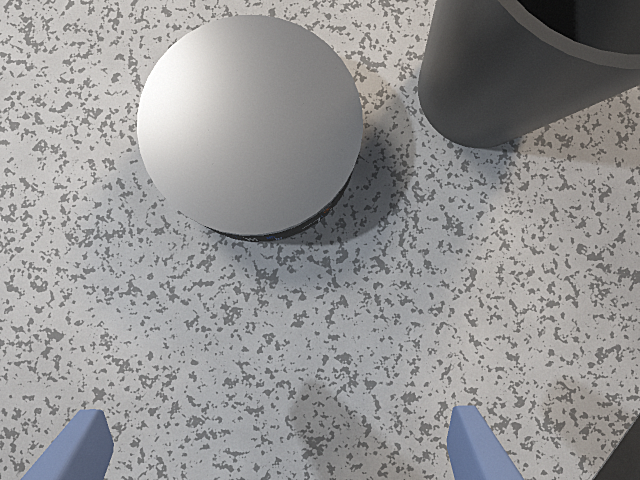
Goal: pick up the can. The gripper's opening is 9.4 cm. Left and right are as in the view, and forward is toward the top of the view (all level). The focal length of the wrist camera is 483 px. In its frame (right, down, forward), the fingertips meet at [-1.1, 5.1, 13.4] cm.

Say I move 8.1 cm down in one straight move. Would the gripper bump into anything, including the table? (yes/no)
yes

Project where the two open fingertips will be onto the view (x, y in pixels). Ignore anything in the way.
[187, 373] and [398, 371]

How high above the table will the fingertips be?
-0.7 cm
